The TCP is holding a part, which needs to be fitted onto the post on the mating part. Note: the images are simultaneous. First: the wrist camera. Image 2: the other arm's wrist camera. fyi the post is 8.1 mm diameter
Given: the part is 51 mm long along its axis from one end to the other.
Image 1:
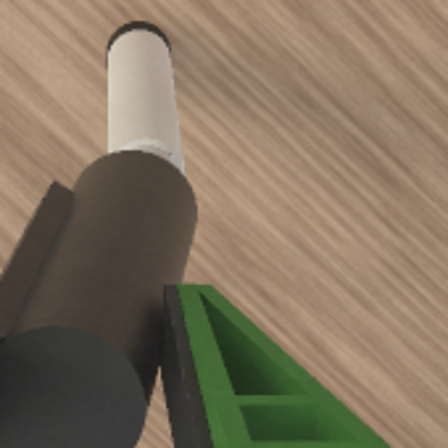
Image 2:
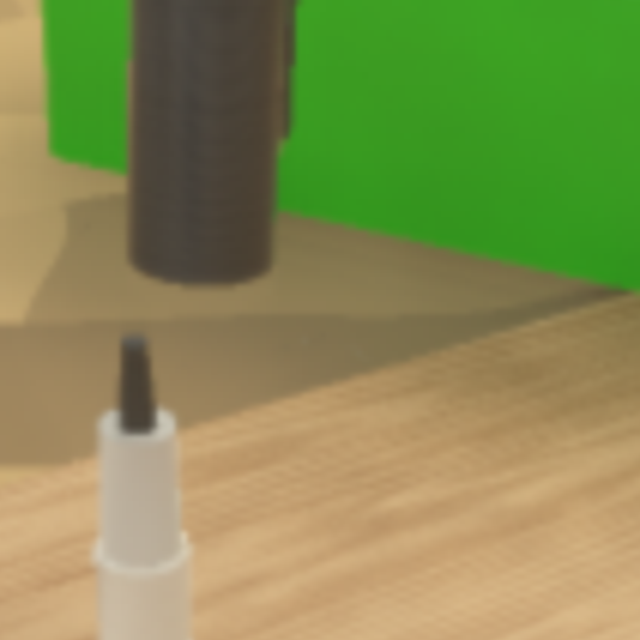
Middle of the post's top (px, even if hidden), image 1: (150, 240)
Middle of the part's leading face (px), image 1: (133, 211)
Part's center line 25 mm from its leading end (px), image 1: (102, 293)
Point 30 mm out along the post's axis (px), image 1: (156, 344)
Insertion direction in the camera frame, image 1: [0.05, -0.36, 0.93]
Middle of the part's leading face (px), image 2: (200, 261)
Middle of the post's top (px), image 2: (134, 340)
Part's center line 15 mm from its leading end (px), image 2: (204, 101)
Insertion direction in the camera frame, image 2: [-0.04, 0.80, 0.59]
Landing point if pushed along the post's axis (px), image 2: (201, 338)
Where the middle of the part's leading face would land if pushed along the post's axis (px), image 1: (132, 188)
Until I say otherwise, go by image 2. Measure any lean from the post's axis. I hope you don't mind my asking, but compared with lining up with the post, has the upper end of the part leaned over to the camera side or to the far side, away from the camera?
Far side
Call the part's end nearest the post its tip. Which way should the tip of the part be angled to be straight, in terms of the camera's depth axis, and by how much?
Away from the camera, 6.6°
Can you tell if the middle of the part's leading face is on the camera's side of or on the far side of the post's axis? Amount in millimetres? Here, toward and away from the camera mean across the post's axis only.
0.2 mm to the far side
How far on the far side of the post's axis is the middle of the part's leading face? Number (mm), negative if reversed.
0.2
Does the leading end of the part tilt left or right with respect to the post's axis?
Left
